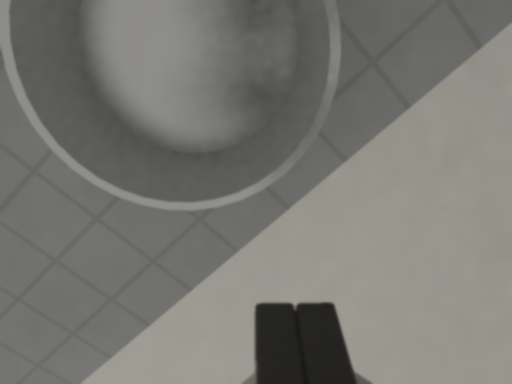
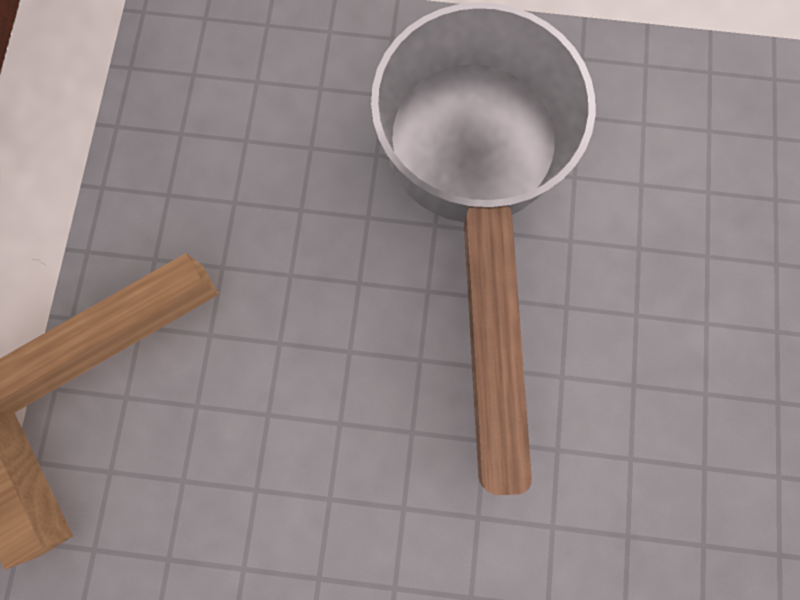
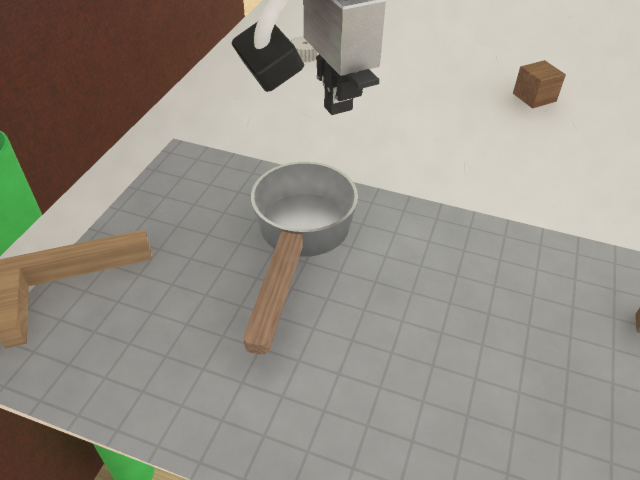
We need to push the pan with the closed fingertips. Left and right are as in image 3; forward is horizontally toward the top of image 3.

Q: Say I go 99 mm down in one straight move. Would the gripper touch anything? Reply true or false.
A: true
